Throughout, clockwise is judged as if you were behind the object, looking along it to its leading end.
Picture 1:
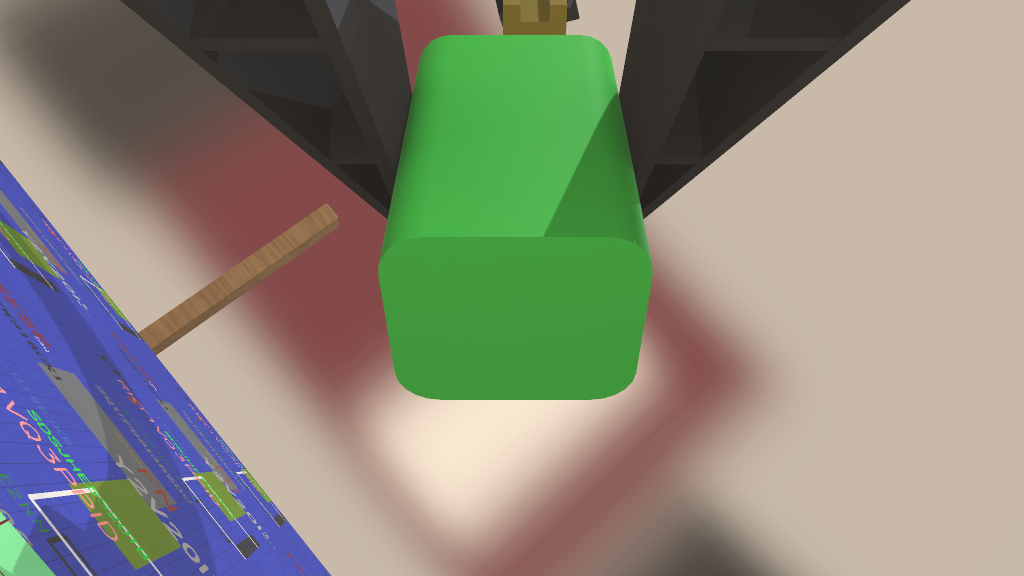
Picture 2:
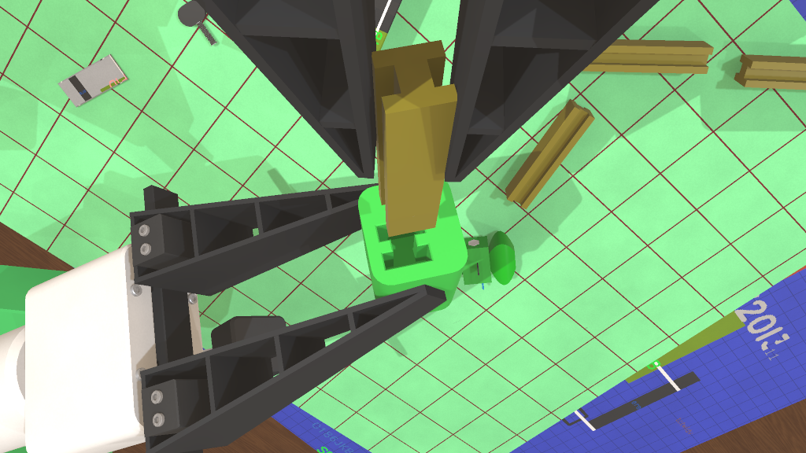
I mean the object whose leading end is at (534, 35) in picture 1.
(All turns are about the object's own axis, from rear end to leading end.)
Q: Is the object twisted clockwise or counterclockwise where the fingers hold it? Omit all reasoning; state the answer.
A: counterclockwise
